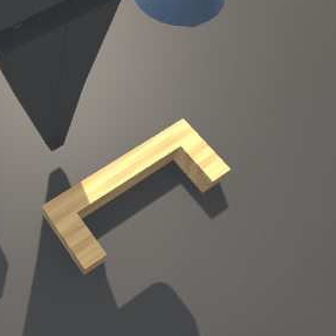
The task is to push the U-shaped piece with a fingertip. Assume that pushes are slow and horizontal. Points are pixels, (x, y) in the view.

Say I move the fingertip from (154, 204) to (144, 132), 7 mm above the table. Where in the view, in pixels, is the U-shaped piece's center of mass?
(129, 184)

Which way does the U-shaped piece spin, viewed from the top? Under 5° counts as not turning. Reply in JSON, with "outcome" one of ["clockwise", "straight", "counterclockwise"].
{"outcome": "counterclockwise"}
